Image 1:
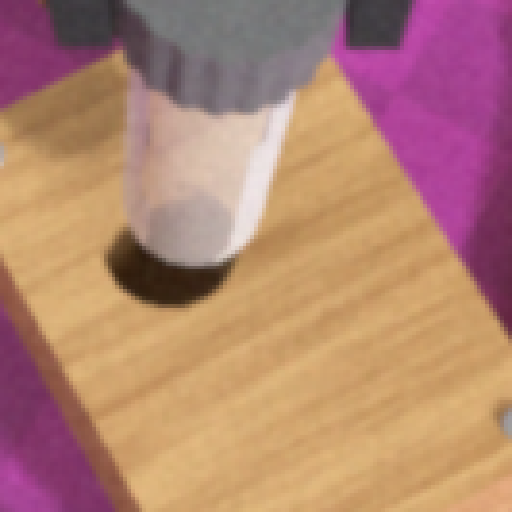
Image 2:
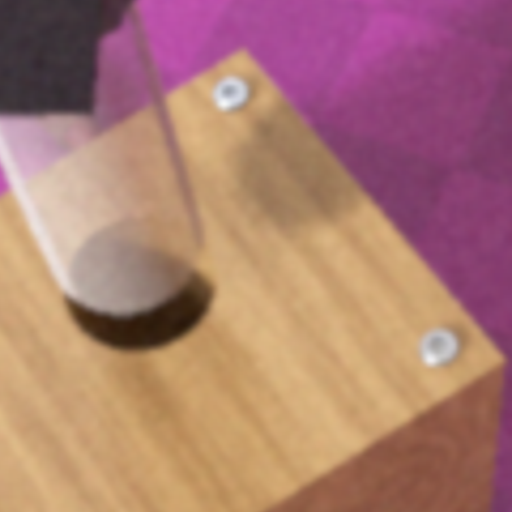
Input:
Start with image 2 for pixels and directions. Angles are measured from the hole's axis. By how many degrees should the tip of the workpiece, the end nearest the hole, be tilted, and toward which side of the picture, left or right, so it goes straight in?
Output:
3.0° to the left
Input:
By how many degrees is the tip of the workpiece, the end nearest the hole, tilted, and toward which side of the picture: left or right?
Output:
3.0° to the right
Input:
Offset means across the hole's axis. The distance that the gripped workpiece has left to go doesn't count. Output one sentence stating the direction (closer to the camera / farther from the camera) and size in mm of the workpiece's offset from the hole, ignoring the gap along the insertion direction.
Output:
The workpiece is 3.2 mm closer to the camera.
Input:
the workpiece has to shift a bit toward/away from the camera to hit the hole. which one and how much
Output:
away, 3.2 mm
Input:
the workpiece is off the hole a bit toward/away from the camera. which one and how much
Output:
toward, 3.2 mm
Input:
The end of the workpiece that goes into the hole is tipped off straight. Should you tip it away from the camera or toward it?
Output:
toward
